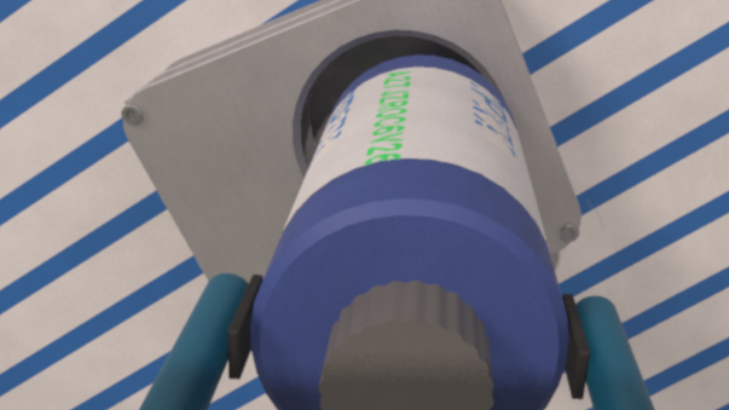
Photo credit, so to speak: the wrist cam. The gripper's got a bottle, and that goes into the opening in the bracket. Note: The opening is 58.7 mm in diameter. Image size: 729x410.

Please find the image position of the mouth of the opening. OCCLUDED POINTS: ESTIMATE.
[401, 137]
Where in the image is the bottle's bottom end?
[422, 147]
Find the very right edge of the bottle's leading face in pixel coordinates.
[509, 155]
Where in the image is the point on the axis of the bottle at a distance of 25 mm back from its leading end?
[419, 179]
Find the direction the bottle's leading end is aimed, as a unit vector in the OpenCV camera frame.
[0.00, -0.35, 0.94]
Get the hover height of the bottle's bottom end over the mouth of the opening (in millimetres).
0.2
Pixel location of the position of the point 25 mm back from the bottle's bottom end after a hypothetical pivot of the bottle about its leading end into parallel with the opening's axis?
[419, 179]
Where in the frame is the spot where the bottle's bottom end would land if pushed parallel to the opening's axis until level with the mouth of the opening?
[422, 146]
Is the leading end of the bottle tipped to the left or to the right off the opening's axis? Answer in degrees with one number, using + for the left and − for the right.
0
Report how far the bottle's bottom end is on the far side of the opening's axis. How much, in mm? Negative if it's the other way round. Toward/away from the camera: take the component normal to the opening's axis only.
+2.1
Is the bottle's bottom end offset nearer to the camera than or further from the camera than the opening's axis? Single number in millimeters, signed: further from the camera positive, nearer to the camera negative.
+2.1
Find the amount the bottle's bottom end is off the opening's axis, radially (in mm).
6.5
